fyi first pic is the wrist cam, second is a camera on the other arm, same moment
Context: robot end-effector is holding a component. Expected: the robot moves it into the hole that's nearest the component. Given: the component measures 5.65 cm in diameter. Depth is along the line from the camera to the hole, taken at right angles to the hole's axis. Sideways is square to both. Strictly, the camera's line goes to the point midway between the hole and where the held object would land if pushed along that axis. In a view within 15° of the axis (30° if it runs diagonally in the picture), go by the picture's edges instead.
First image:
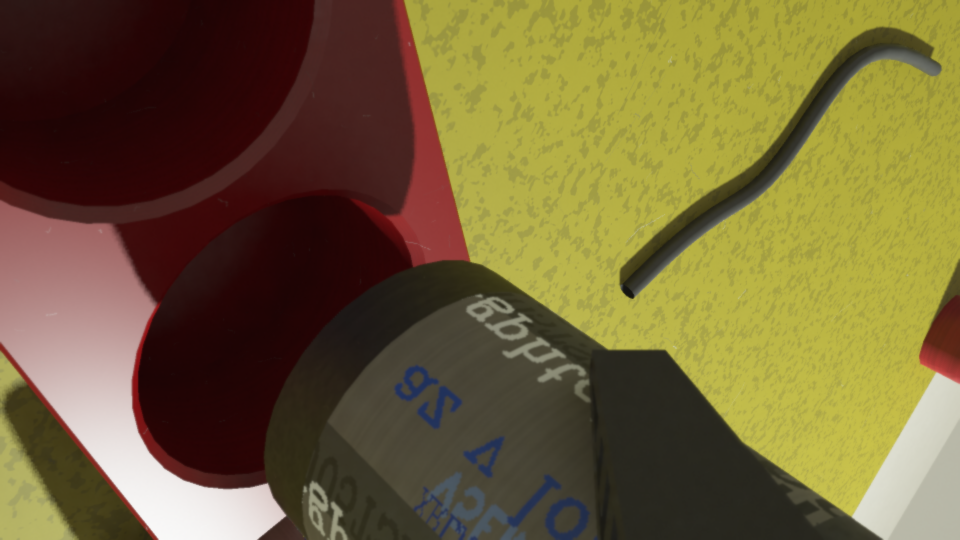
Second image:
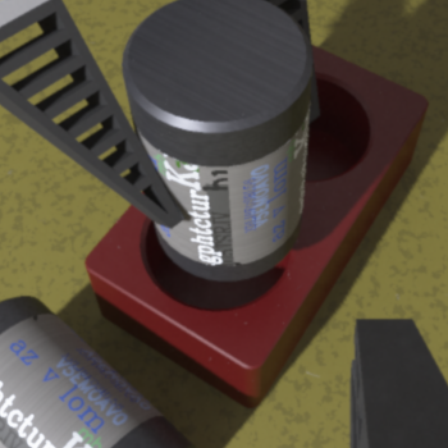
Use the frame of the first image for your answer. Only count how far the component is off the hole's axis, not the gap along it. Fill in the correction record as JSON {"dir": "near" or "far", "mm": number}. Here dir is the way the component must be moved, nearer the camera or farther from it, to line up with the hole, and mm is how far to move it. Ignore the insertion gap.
{"dir": "near", "mm": 3.2}

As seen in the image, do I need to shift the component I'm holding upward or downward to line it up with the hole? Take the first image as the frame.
downward

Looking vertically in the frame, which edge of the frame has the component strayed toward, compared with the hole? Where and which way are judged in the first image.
The top edge

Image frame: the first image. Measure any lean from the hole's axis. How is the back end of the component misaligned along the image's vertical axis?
Tilted down

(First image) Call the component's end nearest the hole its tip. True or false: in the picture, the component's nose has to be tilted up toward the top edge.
False
